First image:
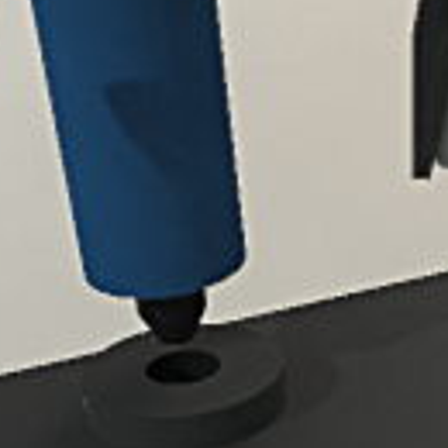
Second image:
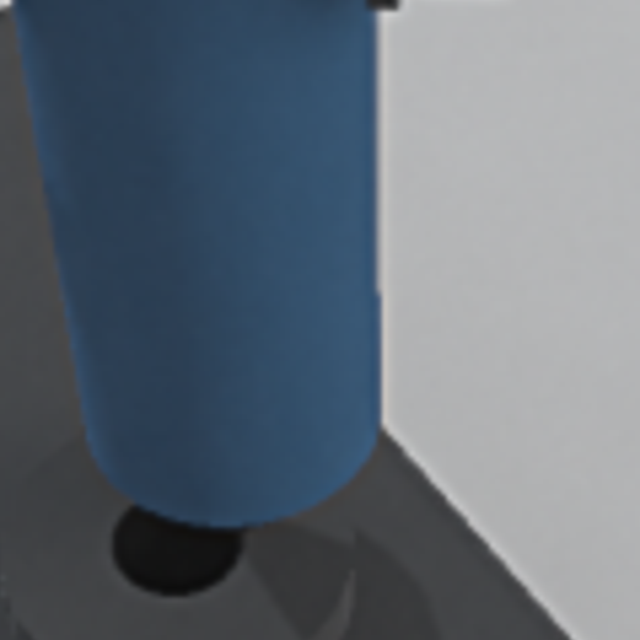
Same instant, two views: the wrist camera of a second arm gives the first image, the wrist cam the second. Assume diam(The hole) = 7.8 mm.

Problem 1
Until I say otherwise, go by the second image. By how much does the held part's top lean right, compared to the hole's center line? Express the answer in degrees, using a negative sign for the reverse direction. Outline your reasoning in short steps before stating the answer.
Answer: Lower end at (242, 505)
30 mm back along its center line: (207, 120)
If it were straight, that would be at (229, 125)
The difference has a component of 21.7 px left
At about 20.39 px/mm, that's 21.7 / 20.39 = 1.1 mm
Its top leans asin(1.1 / 30) = 2° that way, so its lower end points right
Answer: -2

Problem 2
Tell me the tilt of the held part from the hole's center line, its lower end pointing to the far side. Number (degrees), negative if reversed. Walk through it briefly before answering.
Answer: Lower end at (242, 505)
30 mm back along its center line: (207, 120)
If it were straight, that would be at (229, 125)
The difference has a component of 5.8 px to the far side
At about 13.52 px/mm, that's 5.8 / 13.52 = 0.4 mm
Its top leans asin(0.4 / 30) = 1° that way, so its lower end points to the near side
Answer: -1

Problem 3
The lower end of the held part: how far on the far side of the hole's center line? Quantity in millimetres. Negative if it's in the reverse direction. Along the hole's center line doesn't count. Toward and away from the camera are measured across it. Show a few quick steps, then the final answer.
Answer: The second image: lower end at (242, 505), hole at (177, 542)
The first image: lower end at (176, 336), hole at (183, 366)
Let g be the gap along the axis, d the offset away from the second image's camera, and s the offset to the right in the second image
s ≈ 4.0 mm
In the second image it looks 1.9 mm out along the axis: 0.61 g + 0.79 d - 0.02 s = 1.9
In the first image it looks 3.3 mm out along the axis: 0.89 g + 0.11 d + 0.43 s = 3.3
Solving: g = 1.6 mm, d = 1.3 mm
Answer: 1.3

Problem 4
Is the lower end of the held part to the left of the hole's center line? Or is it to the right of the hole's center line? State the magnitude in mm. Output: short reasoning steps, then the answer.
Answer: Lower end at (242, 505), hole at (177, 542)
Gap along the axis ≈ 1.6 mm
Pushed straight in, it lands at (242, 521)
Its miss has a component of 66.6 px right
Scale that way ≈ 16.58 px/mm
Offset = 66.6 / 16.58 = 4.0 mm
Answer: 4.0 mm right
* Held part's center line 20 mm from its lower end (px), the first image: (149, 157)
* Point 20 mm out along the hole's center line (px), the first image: (159, 182)
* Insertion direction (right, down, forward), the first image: [0.07, 0.87, 0.49]
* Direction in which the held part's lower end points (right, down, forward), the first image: [0.09, 0.85, 0.52]
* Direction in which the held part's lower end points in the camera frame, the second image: [0.03, 0.66, 0.75]
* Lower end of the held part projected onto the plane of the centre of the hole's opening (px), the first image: (178, 349)
